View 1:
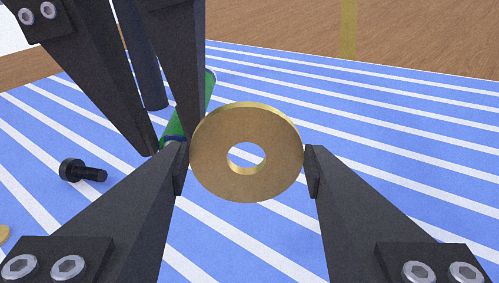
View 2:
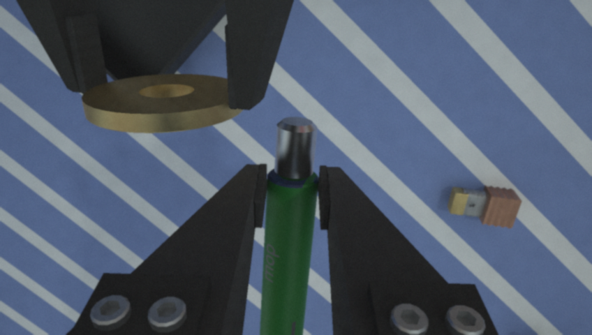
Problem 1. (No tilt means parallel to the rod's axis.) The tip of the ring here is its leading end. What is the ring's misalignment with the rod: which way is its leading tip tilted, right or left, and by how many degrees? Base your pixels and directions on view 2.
Right, 3 degrees
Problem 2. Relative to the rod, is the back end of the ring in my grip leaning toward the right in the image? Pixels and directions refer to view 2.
No
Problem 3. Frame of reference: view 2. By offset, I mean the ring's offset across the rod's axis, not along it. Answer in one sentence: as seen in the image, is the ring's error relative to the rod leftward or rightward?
Its error is leftward.
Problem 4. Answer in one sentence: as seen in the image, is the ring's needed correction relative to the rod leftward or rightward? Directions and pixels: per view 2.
Its needed correction is rightward.
